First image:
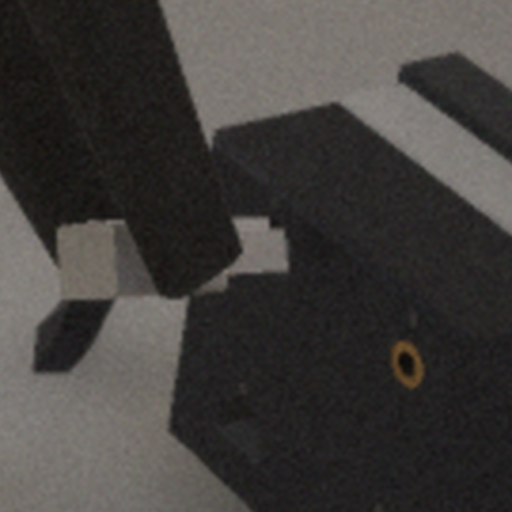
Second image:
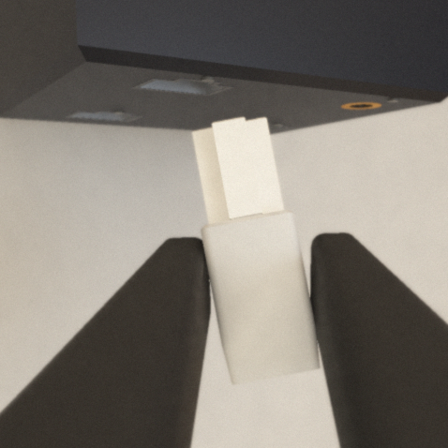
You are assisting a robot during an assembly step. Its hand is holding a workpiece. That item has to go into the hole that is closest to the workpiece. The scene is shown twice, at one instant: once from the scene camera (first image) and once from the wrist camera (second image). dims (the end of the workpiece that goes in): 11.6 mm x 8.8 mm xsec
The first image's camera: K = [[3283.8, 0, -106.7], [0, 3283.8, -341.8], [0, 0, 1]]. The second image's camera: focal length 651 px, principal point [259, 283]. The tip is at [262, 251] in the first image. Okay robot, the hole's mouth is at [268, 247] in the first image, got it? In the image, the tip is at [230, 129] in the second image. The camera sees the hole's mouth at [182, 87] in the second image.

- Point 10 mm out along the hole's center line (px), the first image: [220, 259]
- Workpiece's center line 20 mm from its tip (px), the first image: [174, 256]
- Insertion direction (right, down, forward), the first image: [0.86, -0.11, 0.51]
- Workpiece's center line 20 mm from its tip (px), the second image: [253, 253]
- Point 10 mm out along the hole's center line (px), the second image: [183, 152]
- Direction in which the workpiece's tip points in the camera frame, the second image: [-0.18, -0.98, 0.04]
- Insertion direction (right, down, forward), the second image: [-0.01, -0.99, -0.11]
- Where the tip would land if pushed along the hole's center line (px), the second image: [229, 86]
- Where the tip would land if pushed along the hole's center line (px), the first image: [293, 243]

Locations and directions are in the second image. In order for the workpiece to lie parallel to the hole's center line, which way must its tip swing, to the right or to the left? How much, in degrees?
Right, 9°

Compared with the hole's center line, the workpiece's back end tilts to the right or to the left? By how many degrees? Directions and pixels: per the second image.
Right, 9°

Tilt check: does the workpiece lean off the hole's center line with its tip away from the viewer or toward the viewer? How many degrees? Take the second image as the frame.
Away, 10°

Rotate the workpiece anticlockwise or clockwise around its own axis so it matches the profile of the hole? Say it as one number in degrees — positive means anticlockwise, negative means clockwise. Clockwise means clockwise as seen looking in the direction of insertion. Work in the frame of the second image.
-32
